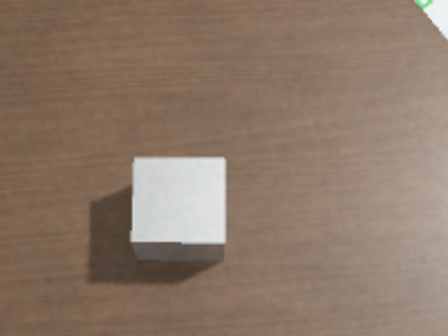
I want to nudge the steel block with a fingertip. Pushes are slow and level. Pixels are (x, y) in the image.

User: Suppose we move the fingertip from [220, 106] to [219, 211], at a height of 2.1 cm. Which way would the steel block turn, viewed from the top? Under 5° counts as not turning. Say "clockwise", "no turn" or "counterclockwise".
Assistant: clockwise
